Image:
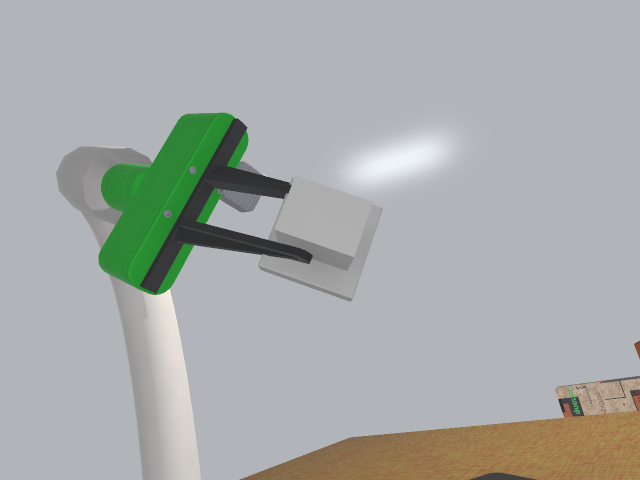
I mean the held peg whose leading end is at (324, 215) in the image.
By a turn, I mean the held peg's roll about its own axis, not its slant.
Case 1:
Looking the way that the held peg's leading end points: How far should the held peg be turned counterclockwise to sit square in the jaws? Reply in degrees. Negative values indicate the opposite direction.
5
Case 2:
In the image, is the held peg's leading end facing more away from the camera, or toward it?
toward
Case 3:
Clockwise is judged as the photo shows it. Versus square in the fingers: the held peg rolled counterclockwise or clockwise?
counterclockwise
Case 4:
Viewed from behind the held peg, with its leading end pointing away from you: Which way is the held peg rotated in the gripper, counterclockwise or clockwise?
clockwise
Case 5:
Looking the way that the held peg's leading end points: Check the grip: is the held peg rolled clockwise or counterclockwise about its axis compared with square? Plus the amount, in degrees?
clockwise, 5 degrees
